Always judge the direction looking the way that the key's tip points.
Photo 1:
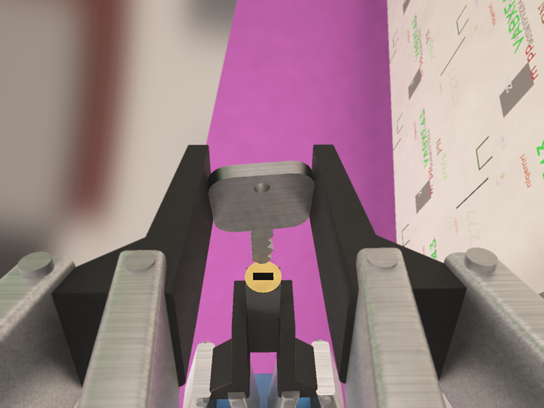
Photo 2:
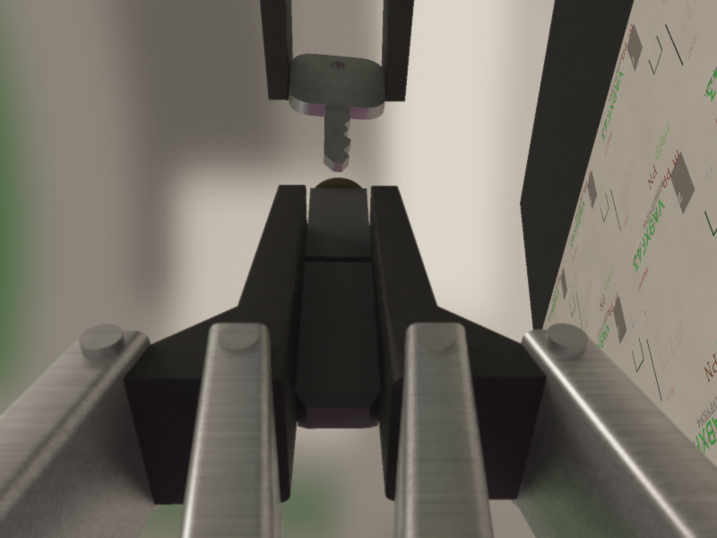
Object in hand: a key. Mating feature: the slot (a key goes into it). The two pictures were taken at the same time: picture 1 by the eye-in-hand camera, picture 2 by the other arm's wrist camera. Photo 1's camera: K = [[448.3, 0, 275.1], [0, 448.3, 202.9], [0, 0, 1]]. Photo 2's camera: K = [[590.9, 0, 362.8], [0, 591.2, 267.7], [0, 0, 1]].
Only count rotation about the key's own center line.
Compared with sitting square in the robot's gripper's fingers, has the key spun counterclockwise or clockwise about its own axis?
counterclockwise

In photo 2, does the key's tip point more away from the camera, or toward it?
toward
